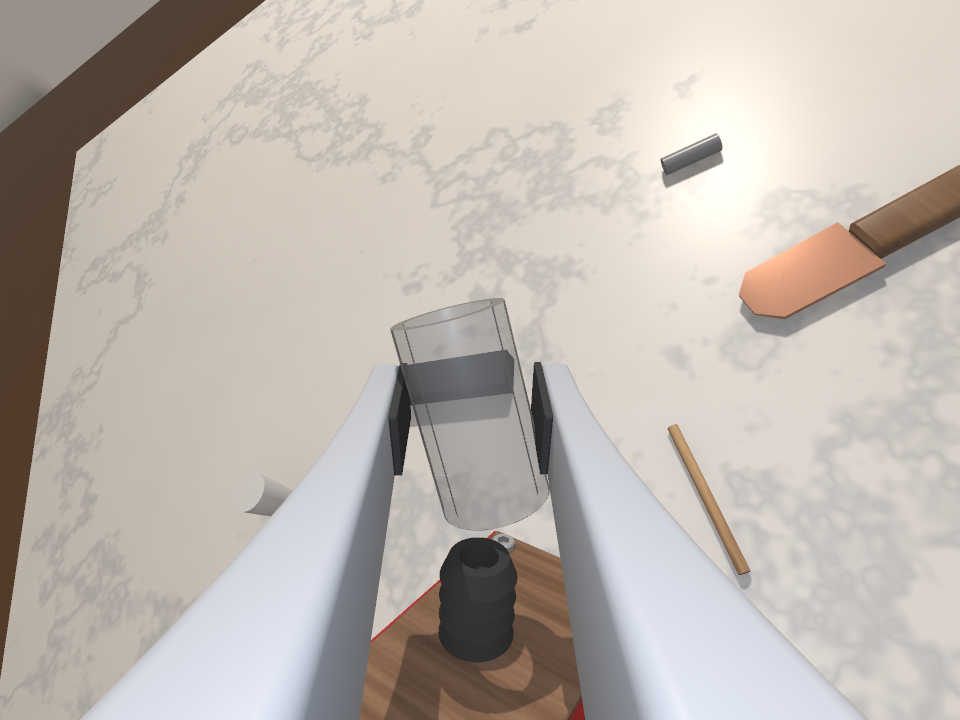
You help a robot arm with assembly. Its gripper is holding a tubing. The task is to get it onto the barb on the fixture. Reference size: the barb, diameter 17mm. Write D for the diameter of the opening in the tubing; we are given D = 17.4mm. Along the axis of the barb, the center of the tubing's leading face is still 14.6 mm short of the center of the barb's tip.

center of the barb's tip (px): [479, 556]
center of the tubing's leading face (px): [496, 500]
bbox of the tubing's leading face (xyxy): [444, 473, 549, 531]
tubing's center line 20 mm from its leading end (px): [472, 409]
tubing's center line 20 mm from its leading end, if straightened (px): [501, 409]
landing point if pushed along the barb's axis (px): [493, 560]
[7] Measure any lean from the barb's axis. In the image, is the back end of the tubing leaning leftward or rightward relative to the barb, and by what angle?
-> Leftward, 16°
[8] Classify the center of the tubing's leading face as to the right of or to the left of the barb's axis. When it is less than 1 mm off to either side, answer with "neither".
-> right
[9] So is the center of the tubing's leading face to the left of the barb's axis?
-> no
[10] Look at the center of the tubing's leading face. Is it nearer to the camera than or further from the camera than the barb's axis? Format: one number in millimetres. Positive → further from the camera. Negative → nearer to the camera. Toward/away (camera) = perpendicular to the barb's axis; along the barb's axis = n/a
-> -1.2
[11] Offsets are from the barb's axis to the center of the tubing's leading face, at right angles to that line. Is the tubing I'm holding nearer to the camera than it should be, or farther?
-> It's nearer than it should be.
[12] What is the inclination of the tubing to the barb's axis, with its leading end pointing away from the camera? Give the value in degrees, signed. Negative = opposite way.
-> -4
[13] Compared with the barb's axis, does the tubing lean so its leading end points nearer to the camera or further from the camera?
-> nearer
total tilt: 17 degrees
